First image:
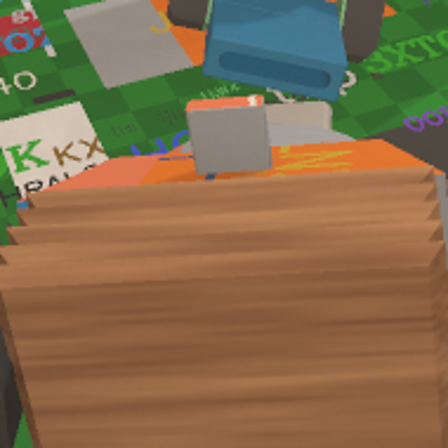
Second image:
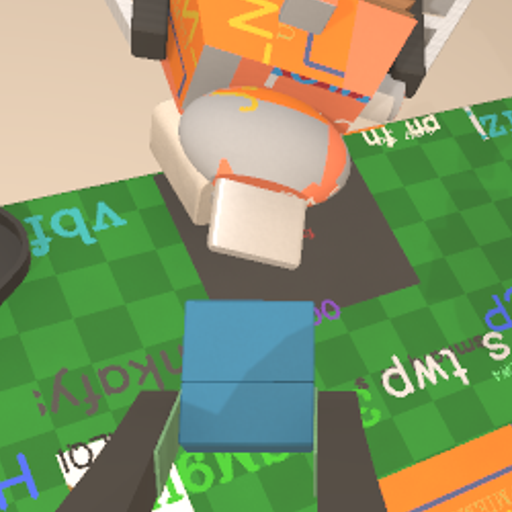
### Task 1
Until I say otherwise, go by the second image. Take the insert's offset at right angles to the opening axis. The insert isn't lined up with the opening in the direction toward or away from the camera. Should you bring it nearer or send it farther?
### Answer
Nearer
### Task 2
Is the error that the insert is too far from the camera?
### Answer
Yes
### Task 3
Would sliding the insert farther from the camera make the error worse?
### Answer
Yes
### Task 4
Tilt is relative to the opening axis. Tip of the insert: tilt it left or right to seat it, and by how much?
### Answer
Right by 5°
